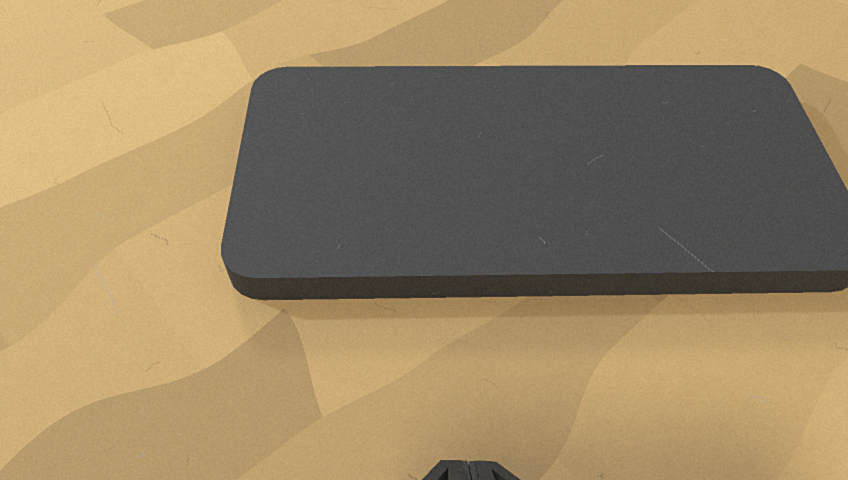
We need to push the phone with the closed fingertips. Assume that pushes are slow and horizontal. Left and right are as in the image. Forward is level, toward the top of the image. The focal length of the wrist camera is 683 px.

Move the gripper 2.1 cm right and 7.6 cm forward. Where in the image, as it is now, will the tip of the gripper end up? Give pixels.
(534, 189)

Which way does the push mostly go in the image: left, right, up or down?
up

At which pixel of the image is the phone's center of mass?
(534, 168)

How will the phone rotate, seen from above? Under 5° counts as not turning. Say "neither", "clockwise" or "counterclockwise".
neither
